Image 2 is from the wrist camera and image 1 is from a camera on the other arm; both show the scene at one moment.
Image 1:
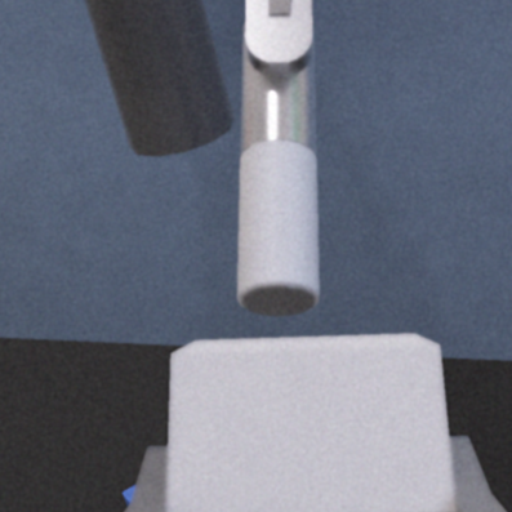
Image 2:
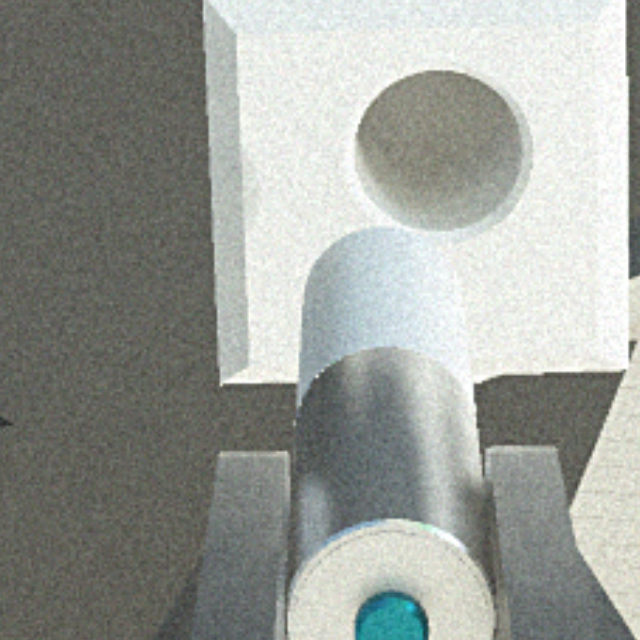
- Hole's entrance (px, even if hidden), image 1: (330, 371)
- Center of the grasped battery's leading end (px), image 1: (278, 301)
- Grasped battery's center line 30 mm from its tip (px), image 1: (278, 107)
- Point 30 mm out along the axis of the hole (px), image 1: (321, 157)
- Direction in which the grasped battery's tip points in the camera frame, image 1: [0.01, 0.86, -0.52]
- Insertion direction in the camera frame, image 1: [0.03, 0.86, -0.51]
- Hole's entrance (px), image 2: (438, 154)
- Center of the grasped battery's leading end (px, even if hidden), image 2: (382, 300)
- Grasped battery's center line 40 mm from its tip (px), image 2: (390, 584)
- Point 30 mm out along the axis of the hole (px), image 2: (457, 319)
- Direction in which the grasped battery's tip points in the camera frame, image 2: [-0.02, -0.19, 0.98]
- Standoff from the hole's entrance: 11.2 mm
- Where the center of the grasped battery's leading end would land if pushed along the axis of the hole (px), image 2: (379, 240)
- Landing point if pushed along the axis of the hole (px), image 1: (280, 385)
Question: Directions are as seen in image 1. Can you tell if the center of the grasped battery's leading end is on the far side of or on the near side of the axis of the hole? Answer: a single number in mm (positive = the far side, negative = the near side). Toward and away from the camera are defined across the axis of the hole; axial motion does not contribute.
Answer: 4.3
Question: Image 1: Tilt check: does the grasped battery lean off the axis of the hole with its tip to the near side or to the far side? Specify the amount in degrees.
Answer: Near side, 0.3°
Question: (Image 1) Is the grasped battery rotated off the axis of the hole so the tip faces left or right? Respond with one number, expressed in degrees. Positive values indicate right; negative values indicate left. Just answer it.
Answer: -1.1
